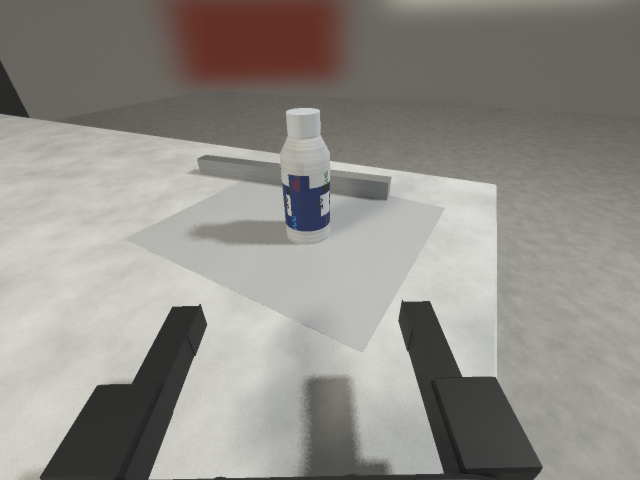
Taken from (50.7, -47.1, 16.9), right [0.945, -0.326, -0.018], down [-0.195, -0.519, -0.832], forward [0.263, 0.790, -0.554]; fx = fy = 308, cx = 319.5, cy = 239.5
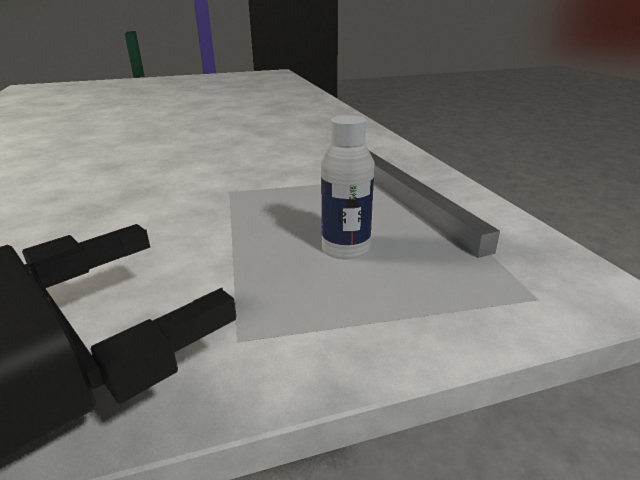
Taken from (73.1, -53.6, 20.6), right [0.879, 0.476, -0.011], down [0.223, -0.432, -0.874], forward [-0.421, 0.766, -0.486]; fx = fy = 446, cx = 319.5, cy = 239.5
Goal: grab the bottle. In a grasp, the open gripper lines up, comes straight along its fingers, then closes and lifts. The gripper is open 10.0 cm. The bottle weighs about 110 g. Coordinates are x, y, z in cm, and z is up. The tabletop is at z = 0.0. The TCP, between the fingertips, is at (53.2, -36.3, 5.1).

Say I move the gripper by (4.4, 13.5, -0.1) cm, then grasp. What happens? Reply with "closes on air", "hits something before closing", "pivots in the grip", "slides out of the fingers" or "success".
slides out of the fingers
